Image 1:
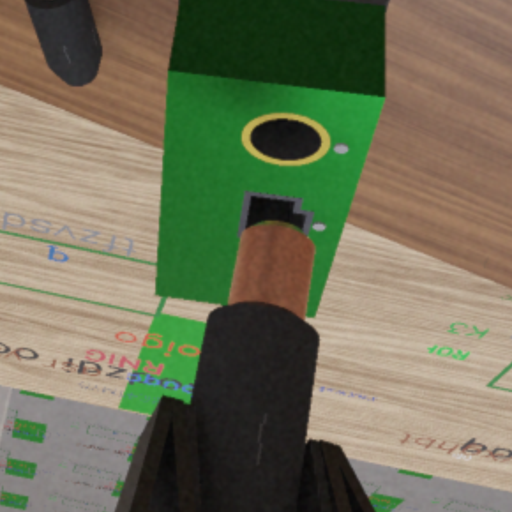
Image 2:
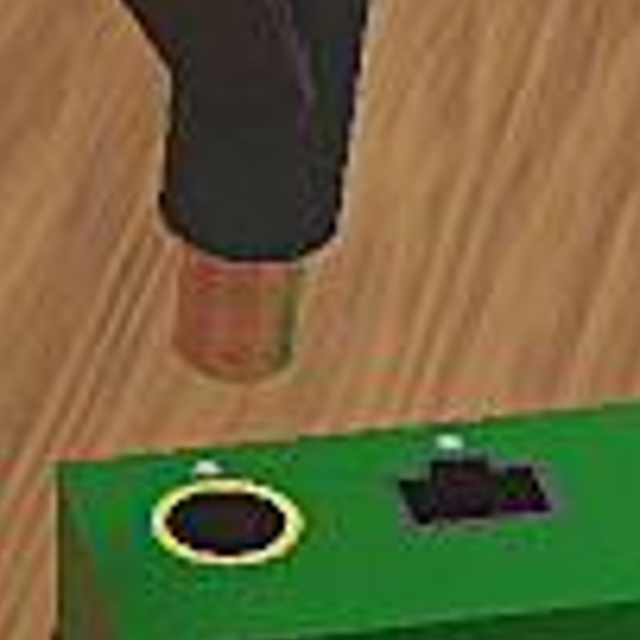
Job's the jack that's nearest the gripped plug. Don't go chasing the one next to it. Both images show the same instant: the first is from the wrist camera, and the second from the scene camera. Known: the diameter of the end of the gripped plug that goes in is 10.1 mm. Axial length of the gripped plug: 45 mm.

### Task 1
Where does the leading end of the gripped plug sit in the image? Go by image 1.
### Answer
[279, 233]

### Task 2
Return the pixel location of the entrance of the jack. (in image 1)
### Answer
[285, 139]

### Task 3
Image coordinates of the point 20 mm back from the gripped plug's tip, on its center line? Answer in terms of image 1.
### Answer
[255, 374]

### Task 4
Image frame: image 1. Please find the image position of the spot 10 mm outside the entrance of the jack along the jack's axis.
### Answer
[281, 198]

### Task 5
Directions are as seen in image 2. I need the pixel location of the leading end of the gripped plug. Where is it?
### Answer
[231, 358]

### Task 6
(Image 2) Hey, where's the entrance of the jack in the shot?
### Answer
[225, 522]

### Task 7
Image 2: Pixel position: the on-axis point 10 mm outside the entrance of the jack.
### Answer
[229, 419]

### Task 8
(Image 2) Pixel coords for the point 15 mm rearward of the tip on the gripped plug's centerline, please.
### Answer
[250, 201]

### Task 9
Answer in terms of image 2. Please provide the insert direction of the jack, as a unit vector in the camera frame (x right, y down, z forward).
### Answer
[0.01, 0.76, 0.65]

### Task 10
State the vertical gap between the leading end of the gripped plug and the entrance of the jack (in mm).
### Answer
15.7 mm

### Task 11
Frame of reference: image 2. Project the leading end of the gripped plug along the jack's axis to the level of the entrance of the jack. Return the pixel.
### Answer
[226, 521]

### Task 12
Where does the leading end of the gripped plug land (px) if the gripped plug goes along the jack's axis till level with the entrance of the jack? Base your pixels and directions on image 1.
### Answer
[286, 140]

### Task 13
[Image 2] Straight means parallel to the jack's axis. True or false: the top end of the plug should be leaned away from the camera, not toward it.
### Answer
True

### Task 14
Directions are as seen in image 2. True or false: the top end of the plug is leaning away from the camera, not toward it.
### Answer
False
